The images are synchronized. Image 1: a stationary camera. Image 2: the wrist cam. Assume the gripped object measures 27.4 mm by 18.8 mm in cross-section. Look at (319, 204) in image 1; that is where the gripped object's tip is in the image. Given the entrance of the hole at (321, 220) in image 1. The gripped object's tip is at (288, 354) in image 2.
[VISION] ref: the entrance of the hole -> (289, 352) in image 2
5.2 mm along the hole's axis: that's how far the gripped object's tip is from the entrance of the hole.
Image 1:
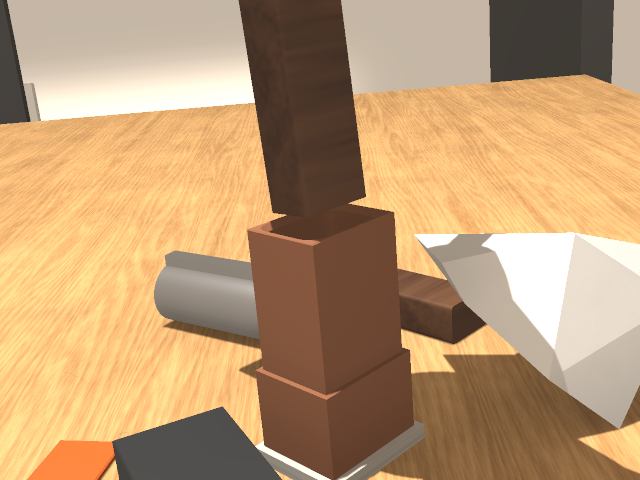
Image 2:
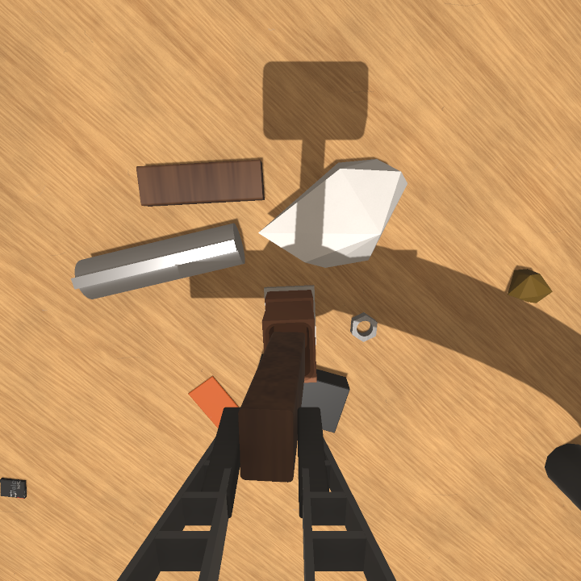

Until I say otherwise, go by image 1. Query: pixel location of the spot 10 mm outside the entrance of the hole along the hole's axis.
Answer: (318, 191)
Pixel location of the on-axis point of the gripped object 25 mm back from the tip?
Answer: (308, 129)
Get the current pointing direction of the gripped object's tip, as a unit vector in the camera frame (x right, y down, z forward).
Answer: [0.14, 0.96, 0.26]
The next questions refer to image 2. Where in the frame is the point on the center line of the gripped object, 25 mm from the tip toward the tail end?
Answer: (284, 372)
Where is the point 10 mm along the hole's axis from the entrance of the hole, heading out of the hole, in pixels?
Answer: (289, 358)
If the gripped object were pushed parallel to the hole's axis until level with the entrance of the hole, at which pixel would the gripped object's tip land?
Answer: (288, 351)
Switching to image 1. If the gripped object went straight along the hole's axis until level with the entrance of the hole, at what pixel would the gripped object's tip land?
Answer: (320, 219)
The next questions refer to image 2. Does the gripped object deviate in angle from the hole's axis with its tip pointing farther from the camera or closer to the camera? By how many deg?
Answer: 0.4° closer
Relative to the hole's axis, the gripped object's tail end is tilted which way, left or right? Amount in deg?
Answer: 4.4° left
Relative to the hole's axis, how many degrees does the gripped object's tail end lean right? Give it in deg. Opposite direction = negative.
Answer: -4.4
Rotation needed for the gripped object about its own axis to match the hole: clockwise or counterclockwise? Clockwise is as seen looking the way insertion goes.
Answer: Counterclockwise
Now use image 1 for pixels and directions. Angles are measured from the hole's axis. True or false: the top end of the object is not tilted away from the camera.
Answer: False
